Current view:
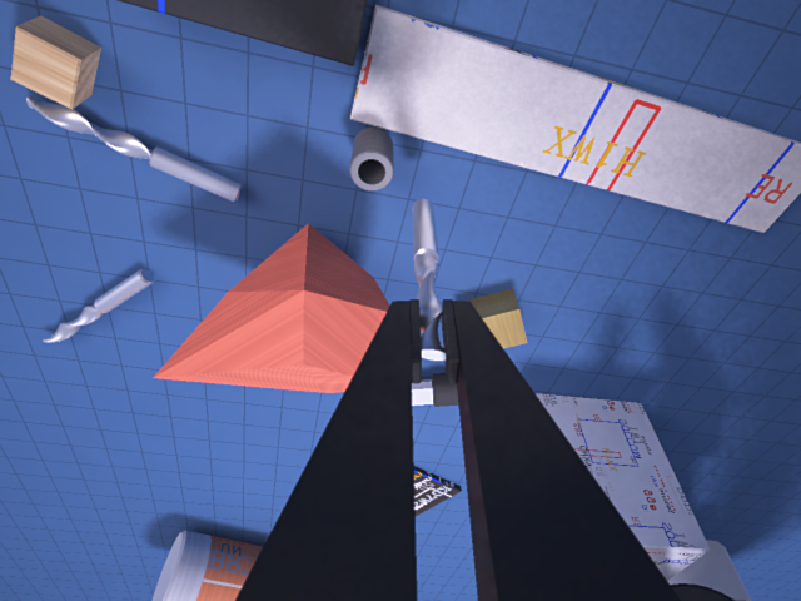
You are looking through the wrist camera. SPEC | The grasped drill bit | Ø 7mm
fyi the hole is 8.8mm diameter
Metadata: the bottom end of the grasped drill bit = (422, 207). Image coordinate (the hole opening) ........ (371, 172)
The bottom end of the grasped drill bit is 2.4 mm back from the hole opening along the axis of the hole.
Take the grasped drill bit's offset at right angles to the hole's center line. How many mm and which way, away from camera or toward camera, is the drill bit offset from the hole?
11.7 mm away from the camera.
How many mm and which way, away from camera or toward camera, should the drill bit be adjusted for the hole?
11.7 mm toward the camera.
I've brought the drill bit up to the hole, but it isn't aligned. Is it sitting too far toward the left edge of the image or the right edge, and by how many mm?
The right edge, 15.9 mm
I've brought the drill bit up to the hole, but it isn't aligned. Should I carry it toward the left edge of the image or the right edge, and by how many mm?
The left edge, 15.9 mm
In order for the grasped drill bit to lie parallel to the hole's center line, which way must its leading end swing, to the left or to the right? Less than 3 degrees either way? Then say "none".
none
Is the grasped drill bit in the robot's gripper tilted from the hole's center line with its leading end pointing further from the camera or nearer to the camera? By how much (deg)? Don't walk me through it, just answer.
1 degree further
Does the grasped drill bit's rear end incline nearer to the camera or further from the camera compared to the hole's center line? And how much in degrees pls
1 degree nearer
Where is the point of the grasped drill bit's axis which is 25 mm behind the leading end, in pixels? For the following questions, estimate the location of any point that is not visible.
(425, 250)
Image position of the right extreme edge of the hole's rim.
(385, 171)
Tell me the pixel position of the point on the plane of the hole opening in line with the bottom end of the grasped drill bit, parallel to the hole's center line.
(422, 203)
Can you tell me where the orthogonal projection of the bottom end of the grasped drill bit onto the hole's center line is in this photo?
(371, 175)
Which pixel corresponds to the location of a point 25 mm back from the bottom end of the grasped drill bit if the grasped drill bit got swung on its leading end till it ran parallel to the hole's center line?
(427, 252)
